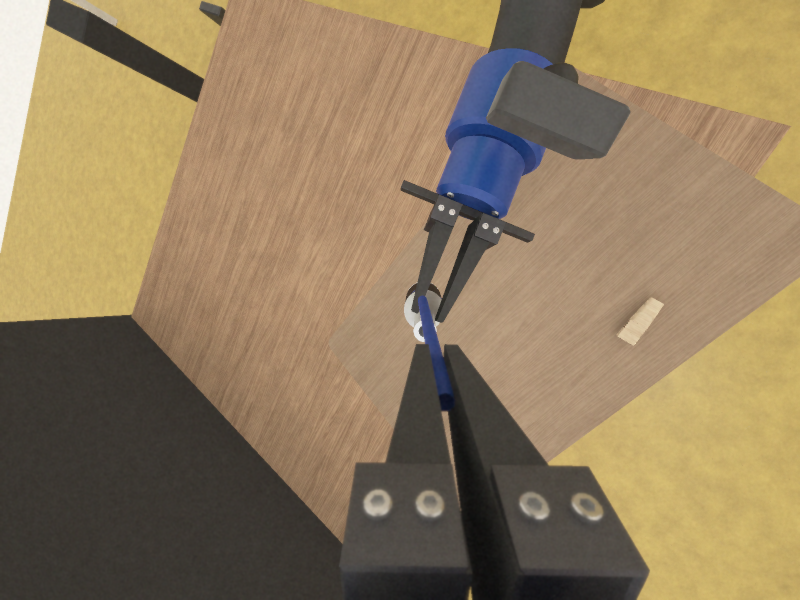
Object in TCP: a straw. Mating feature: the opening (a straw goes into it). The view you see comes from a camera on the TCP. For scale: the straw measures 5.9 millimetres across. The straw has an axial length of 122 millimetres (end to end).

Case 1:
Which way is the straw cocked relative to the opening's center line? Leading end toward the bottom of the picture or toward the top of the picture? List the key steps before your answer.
Leading end at [422, 300]
50 mm back along its center line: [427, 324]
If it were straight, that would be at [423, 321]
The difference has a component of 3.0 px toward the bottom of the picture
At about 1.95 px/mm, that's 3.0 / 1.95 = 1.5 mm
Its tail end leans asin(1.5 / 50) = 2° that way, so its leading end points toward the top of the picture
=> up

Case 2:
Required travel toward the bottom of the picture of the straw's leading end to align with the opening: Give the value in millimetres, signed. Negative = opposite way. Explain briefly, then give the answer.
Leading end at [422, 300], opening at [425, 331]
Gap along the axis ≈ 2.2 mm
Pushed straight in, it lands at [422, 299]
Its miss has a component of 31.8 px toward the top of the picture
Scale that way ≈ 1.49 px/mm
Offset = 31.8 / 1.49 = 21.3 mm
=> 21.3

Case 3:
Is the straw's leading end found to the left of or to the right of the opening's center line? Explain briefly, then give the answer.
Leading end at [422, 300], opening at [425, 331]
Gap along the axis ≈ 2.2 mm
Pushed straight in, it lands at [422, 299]
Its miss has a component of 3.1 px left
Scale that way ≈ 1.54 px/mm
Offset = 3.1 / 1.54 = 2.0 mm
=> left

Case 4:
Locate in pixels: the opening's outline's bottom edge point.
[425, 337]

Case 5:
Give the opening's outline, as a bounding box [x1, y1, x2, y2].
[418, 325, 431, 337]

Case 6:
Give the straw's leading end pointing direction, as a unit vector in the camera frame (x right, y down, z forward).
[0.01, -0.23, 0.97]

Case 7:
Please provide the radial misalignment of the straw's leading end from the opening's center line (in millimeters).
21.5
